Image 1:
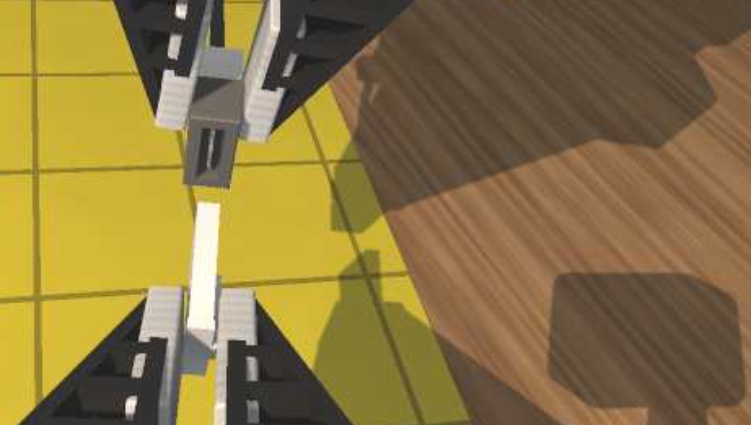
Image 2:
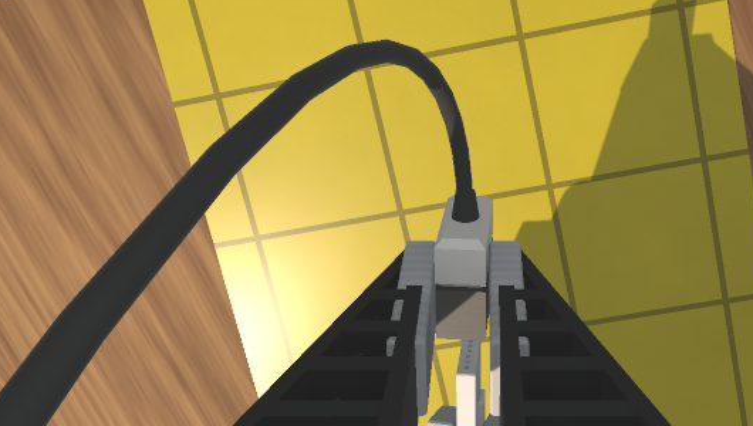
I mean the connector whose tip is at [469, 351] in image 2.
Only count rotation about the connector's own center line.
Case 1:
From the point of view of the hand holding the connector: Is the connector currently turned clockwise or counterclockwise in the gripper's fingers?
Clockwise
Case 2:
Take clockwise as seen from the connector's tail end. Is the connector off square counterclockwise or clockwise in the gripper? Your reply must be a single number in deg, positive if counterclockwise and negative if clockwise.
-5
